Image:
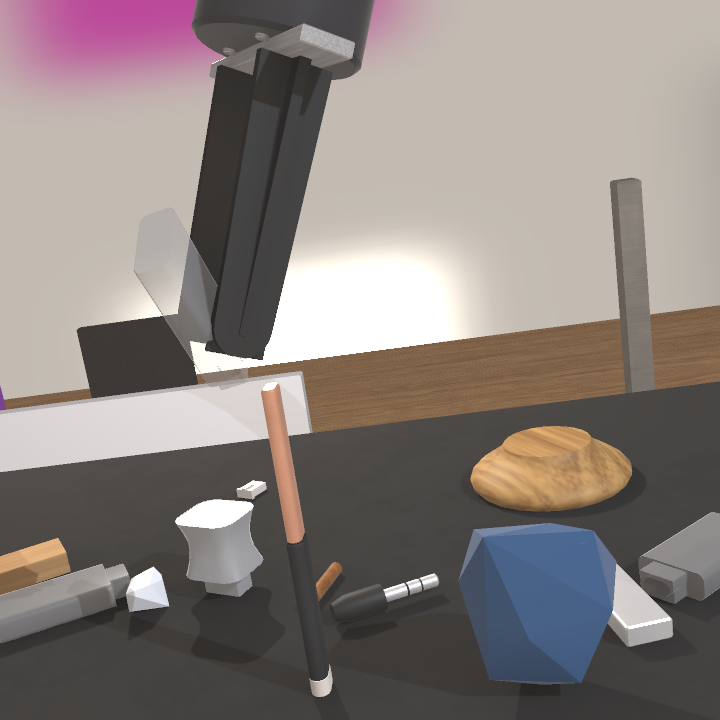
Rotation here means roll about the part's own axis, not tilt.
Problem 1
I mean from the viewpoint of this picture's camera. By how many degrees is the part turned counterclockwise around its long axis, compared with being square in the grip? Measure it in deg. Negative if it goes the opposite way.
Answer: -34

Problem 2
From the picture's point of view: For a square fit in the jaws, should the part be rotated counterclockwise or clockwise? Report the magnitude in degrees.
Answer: 34 deg counterclockwise

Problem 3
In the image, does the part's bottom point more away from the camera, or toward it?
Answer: Away

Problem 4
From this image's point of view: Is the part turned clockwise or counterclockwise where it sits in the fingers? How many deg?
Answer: 34 deg clockwise

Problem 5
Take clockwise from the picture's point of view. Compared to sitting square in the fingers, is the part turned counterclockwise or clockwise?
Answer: Clockwise
